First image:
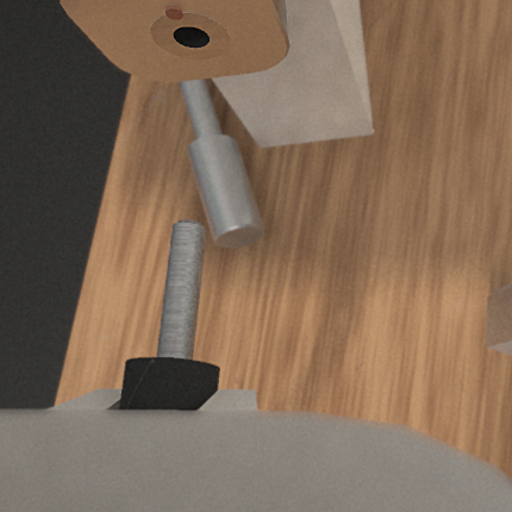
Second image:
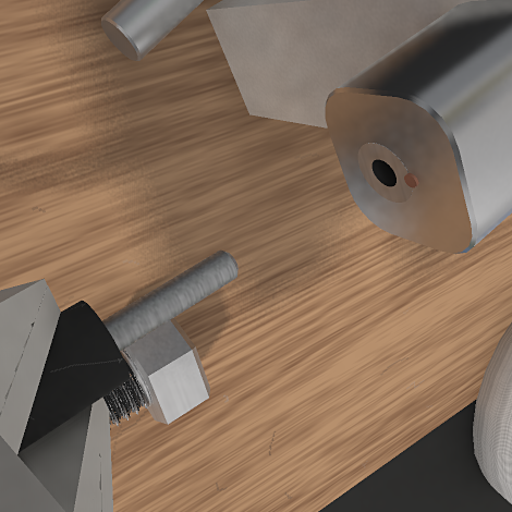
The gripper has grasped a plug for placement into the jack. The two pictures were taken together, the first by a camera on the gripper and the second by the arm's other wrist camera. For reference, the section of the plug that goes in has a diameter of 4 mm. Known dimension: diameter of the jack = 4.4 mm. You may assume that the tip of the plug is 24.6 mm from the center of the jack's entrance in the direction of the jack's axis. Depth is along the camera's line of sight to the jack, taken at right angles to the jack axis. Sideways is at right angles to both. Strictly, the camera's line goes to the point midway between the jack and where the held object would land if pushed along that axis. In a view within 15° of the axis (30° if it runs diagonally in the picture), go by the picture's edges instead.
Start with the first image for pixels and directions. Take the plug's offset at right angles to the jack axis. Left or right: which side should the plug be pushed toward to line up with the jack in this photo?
right
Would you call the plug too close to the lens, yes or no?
No
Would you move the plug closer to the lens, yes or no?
Yes
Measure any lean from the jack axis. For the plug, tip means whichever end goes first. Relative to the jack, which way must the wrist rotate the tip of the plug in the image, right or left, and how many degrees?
Left, 8 degrees
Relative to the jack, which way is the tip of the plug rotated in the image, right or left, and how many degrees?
Right, 8 degrees
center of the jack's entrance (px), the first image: [191, 37]
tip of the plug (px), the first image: [190, 224]
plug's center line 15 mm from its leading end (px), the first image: [176, 340]
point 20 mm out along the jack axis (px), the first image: [199, 181]
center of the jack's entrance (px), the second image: [384, 173]
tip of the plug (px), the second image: [231, 262]
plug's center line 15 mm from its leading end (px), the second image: [127, 326]
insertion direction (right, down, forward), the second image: [0.76, -0.56, 0.32]
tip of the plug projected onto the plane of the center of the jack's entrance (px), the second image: [369, 157]
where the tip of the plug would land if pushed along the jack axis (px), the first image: [181, 48]
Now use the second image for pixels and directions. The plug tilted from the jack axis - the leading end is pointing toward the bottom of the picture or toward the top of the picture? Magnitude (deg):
down, 5 degrees
